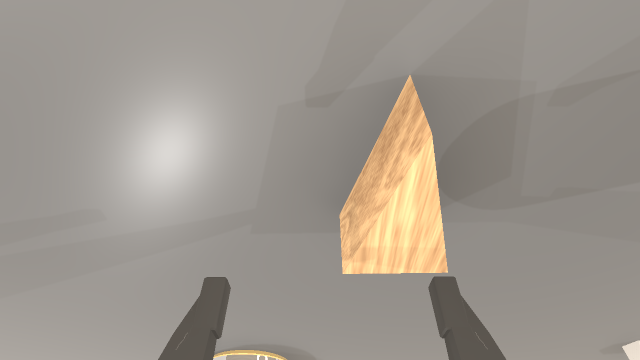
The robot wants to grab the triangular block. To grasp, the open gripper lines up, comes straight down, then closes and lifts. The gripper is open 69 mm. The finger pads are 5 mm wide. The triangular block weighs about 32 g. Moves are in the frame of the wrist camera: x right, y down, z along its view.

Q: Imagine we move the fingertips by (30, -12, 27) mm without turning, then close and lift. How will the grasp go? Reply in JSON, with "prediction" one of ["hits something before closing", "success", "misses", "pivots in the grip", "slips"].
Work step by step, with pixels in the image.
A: Open fingertips: (316, 235) and (479, 234)
Their height above the table: 21 mm
Way in: clear.
The fingers overlap it by 11 mm from their tips.
Width at the pads: 38 mm
Once gripped, the pads press on it about 15° from head-on.
Weight: about 32 g
Center of mass: (397, 206), 13 mm horizontally from the middle of where it's gripped
The pads can hold that.
Answer: {"prediction": "success"}

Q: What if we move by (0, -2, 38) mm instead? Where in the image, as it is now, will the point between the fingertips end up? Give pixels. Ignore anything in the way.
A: (327, 252)

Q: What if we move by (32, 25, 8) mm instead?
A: (415, 344)

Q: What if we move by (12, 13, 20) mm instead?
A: (356, 299)

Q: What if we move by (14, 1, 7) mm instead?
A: (367, 279)

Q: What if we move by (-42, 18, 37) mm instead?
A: (234, 298)

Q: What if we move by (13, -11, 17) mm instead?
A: (362, 240)

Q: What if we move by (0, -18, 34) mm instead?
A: (327, 219)
